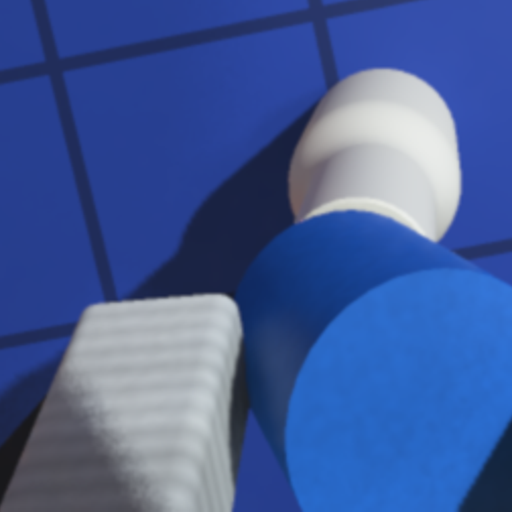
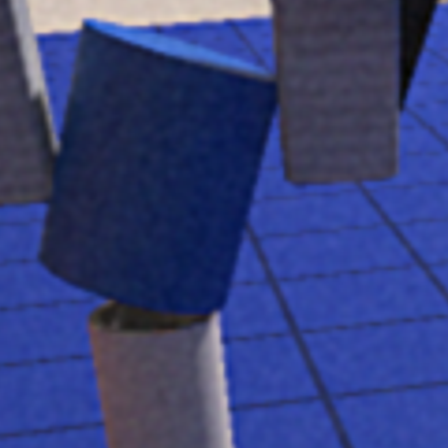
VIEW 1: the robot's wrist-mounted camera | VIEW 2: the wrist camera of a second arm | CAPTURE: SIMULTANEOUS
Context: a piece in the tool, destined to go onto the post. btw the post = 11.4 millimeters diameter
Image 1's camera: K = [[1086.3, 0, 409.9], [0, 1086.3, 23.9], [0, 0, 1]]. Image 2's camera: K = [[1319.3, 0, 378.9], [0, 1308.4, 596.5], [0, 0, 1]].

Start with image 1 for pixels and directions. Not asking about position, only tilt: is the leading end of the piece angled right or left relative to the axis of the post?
Left
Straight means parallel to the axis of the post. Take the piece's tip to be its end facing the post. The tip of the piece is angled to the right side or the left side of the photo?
It is angled to the left side.
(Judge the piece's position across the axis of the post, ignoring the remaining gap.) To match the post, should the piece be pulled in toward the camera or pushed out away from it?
Pulled in
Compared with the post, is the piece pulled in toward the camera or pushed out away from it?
Pushed out
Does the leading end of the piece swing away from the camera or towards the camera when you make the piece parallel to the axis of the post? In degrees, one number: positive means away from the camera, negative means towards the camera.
-10
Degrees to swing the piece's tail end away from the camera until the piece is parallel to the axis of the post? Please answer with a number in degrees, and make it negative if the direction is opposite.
10
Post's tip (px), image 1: (358, 274)
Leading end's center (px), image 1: (343, 324)
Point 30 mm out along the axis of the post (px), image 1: (316, 507)
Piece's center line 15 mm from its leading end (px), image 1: (410, 395)
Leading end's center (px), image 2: (133, 282)
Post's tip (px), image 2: (151, 311)
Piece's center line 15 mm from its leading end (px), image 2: (172, 104)
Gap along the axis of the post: 3.5 mm
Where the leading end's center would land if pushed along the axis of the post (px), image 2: (138, 320)
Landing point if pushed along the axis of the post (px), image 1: (347, 306)
